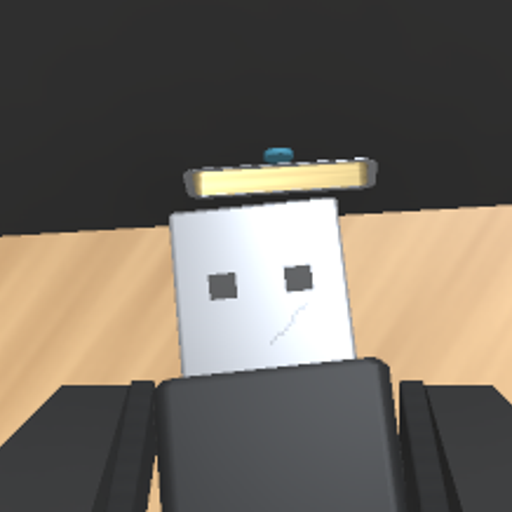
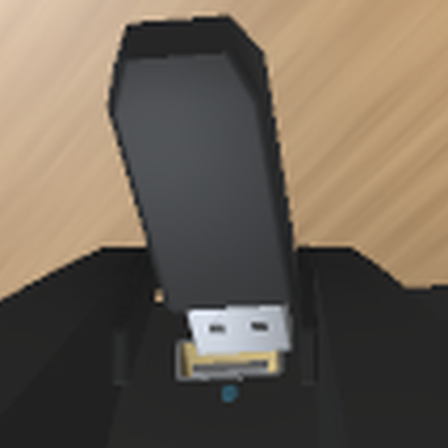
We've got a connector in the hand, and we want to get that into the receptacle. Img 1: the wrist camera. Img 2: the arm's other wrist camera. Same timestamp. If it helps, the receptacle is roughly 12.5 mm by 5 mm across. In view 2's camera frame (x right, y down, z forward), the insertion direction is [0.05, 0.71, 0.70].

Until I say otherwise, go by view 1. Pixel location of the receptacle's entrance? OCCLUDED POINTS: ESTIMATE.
(280,178)

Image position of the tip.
(252,213)

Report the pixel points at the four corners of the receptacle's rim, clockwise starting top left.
(191,172), (368,161), (367,184), (196,195)

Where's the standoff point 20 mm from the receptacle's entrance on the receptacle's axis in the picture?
(296,463)

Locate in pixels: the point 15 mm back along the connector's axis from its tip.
(274,424)

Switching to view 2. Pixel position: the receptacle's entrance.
(229,357)

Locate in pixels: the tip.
(244,338)

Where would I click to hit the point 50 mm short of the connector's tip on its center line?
(181,54)

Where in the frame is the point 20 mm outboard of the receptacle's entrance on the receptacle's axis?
(215,263)

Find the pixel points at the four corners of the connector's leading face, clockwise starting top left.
(199,326), (291,320), (291,350), (197,356)

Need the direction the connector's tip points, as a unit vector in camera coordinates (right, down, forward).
[0.11, 0.72, 0.69]

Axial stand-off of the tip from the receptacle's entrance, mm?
2.0 mm

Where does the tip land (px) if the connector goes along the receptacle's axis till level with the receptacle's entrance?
(245,347)

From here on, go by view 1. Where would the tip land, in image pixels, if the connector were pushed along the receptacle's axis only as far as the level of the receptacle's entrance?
(251,186)

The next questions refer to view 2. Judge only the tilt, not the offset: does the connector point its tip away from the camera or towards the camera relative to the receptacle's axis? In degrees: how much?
towards, 1.1 degrees

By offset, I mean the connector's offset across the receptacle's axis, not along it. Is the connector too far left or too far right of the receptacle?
right

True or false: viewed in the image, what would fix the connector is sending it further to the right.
False

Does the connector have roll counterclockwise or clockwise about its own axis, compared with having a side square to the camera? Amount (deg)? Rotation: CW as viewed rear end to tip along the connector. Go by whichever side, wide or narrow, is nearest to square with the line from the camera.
clockwise, 11.9 degrees

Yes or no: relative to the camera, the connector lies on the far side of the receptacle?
Yes

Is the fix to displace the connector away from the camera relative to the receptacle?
No
